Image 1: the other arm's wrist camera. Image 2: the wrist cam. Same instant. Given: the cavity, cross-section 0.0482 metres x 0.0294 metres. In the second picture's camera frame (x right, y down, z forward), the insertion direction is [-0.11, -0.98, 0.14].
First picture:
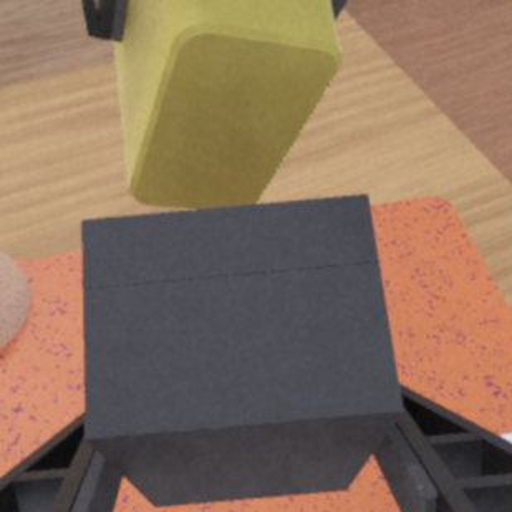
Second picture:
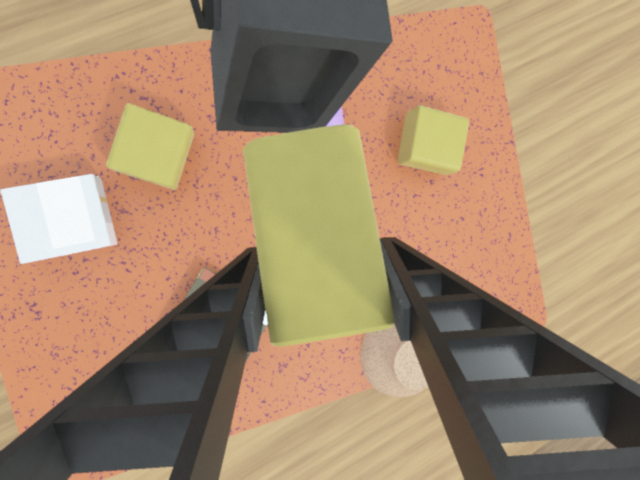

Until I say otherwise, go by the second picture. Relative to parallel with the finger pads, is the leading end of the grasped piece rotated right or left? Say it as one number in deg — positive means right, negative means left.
-5
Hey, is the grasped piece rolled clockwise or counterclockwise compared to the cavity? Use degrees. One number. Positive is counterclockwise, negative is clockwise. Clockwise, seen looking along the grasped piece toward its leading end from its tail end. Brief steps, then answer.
Across its leading end, its midline runs from (259, 171) to (351, 155)
Matched to the cavity, that would run from (259, 165) to (347, 161)
So it's rolled about 20° counterclockwise
Answer: 20
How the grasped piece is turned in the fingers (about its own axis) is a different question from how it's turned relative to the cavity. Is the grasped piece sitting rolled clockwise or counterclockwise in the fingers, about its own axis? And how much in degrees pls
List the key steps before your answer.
Across its leading end, its midline runs from (259, 171) to (351, 155)
Square in the fingers, that would run from (259, 170) to (351, 156)
So it's rolled about 1° counterclockwise
Answer: 1° counterclockwise
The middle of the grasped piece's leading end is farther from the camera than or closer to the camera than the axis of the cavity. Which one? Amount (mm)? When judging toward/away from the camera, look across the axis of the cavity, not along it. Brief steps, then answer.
The second picture: leading end at (305, 163), cavity at (290, 94)
The first picture: leading end at (224, 139), cavity at (232, 297)
Let g be the gap along the axis, d the offset away from the second picture's camera, and s the offset to the right in the second picture
s ≈ 2.1 mm
In the second picture it looks 18.4 mm out along the axis: 0.89 g + 0.47 d = 18.4
In the first picture it looks 27.7 mm out along the axis: 0.9 g - 0.41 d + 0.14 s = 27.7
Solving: g = 25.9 mm, d = -9.9 mm
Answer: 9.9 mm closer
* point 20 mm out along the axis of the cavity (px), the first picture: (224, 201)
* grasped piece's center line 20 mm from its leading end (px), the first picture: (210, 47)
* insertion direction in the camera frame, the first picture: [0.08, 0.95, -0.30]
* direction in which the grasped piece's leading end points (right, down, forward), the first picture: [0.13, 0.95, -0.28]
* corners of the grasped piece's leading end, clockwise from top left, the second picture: (242, 140), (355, 121), (347, 179), (271, 191)
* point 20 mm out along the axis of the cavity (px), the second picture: (297, 155)
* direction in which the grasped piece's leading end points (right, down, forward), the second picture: [-0.16, -0.98, 0.15]
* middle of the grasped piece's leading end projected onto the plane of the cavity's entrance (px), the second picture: (295, 76)
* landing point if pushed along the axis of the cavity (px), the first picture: (236, 270)
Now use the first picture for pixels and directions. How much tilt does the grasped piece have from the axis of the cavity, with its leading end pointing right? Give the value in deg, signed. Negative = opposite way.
3
